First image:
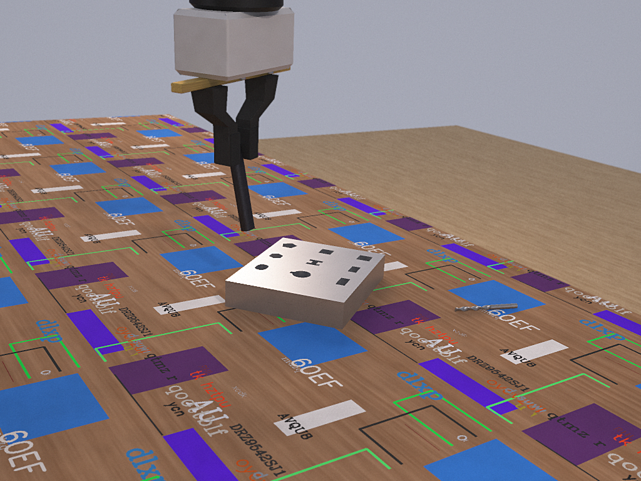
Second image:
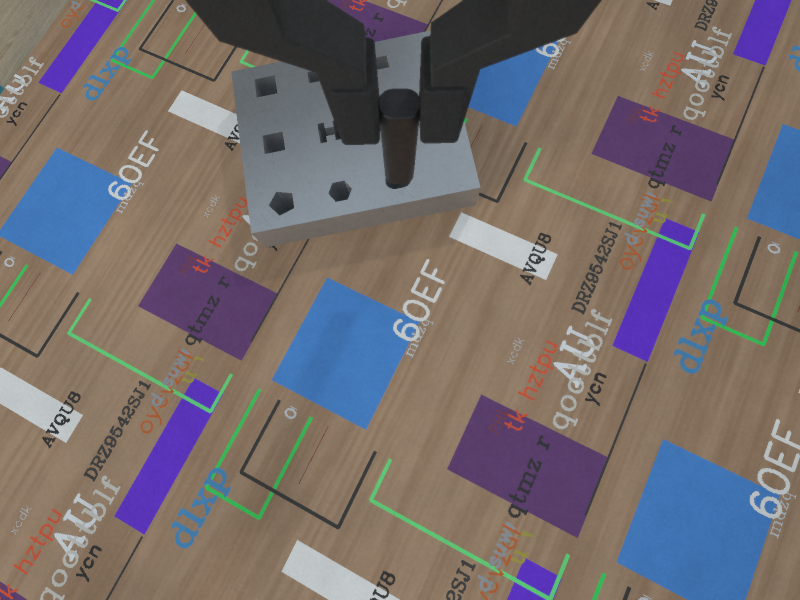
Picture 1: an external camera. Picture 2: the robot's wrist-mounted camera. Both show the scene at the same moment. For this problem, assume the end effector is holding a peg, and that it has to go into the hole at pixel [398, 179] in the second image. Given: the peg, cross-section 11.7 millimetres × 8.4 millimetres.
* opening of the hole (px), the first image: (261, 267)
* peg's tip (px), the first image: (248, 229)
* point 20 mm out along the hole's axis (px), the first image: (262, 241)
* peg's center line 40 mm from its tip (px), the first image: (239, 176)
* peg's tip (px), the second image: (399, 174)
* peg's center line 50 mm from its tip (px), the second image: (399, 123)
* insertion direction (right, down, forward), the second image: [0.06, 0.22, 0.97]
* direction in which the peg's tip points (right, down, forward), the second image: [0.00, 0.03, 1.00]
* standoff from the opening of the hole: 27.8 mm
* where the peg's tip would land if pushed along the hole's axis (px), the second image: (402, 202)
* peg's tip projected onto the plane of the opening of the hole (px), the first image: (247, 264)
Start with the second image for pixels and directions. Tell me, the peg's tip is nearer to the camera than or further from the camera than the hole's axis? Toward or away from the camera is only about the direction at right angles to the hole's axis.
nearer
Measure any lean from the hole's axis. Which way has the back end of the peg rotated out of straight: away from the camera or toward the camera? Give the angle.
Toward the camera, 11°
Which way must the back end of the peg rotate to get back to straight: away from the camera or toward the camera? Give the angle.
Away from the camera, 11°
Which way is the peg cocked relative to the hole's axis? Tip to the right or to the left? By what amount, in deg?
left, 2°
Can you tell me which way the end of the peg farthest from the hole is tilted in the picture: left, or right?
Right
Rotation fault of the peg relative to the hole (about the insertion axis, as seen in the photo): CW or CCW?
CW
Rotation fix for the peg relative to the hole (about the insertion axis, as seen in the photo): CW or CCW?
CCW
